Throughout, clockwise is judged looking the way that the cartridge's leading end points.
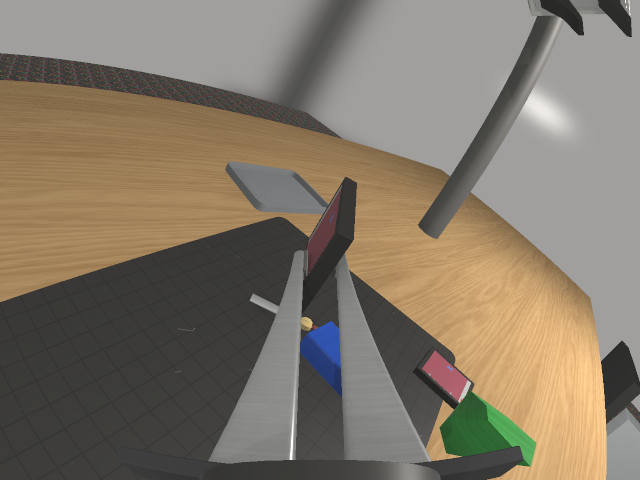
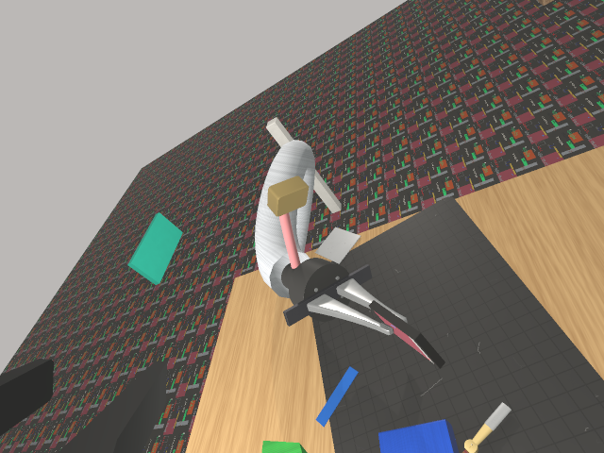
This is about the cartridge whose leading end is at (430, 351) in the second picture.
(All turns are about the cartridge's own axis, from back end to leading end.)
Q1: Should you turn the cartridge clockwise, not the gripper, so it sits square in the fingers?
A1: No

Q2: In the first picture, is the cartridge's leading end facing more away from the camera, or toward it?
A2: Away

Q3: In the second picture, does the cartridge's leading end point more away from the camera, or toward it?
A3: Toward
